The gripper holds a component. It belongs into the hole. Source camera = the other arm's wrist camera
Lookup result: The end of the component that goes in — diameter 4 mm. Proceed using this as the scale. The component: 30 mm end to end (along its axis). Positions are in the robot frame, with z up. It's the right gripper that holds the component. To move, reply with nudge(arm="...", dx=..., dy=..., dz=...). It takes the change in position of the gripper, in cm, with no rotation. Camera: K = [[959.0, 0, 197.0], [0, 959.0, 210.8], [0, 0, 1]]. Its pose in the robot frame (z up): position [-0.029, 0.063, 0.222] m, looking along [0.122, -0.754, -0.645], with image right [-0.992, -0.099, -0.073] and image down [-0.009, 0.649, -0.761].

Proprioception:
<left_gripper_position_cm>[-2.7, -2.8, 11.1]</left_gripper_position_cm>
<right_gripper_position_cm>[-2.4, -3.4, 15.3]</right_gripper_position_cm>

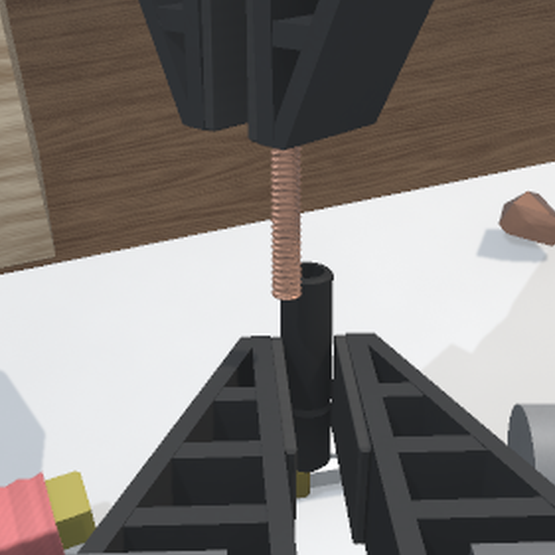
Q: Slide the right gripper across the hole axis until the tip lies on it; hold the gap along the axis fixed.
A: nudge(arm="right", dx=-0.3, dy=-0.8, dz=-0.3)
